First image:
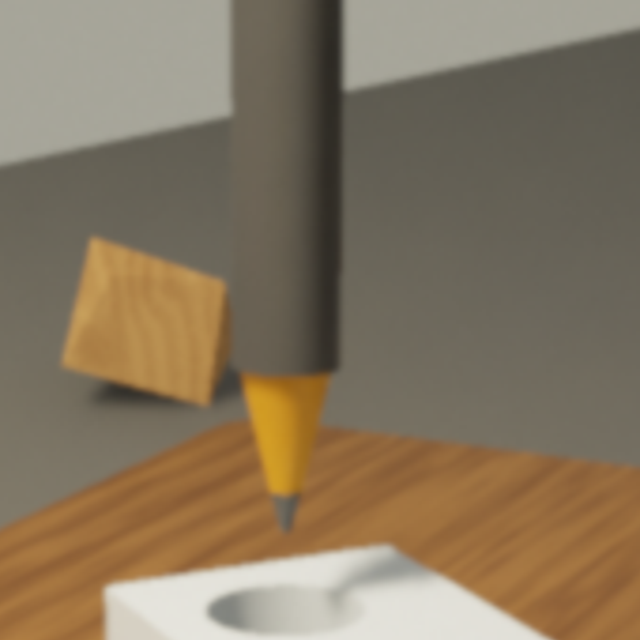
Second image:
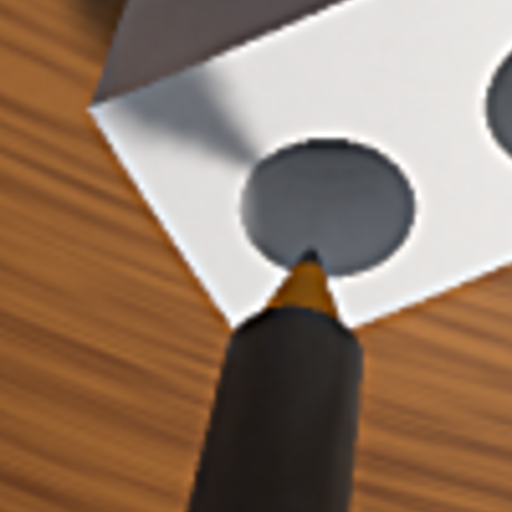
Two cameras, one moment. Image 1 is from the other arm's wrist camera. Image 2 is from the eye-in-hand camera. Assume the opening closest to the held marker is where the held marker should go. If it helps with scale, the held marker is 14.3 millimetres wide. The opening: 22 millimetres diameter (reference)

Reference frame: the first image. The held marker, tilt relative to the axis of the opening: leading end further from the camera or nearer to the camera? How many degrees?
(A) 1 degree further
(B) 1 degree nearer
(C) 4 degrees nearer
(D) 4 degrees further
C
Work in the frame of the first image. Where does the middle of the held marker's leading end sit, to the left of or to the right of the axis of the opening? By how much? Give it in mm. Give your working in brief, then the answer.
Leading end at [285, 530], opening at [285, 609]
Gap along the axis ≈ 10.5 mm
Pushed straight in, it lands at [286, 605]
Its miss has a component of 1.2 px to the right
Scale that way ≈ 7.36 px/mm
Offset = 1.2 / 7.36 = 0.2 mm
Answer: 0.2 mm right
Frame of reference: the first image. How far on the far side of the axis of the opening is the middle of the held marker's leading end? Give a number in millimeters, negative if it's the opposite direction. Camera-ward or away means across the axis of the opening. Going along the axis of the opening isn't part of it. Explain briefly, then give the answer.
The first image: leading end at [285, 530], opening at [285, 609]
The second image: leading end at [311, 253], opening at [327, 210]
Let g be the gap along the axis, d the offset away from the first image's camera, and s the offset to the right in the first image
s ≈ 0.2 mm
In the first image it looks 10.6 mm out along the axis: 0.95 g + 0.33 d = 10.6
In the second image it looks -1.9 mm across the axis (right is positive): -1.0 d - 0.04 s = -1.9
Solving: g = 10.5 mm, d = 1.9 mm
Answer: 1.9
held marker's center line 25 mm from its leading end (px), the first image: [286, 343]
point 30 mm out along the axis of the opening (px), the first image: [283, 391]
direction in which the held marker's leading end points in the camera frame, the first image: [-0.02, 0.94, 0.35]
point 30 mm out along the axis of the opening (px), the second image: [327, 346]
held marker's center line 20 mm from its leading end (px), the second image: [296, 347]
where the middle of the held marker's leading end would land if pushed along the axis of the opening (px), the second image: [312, 209]
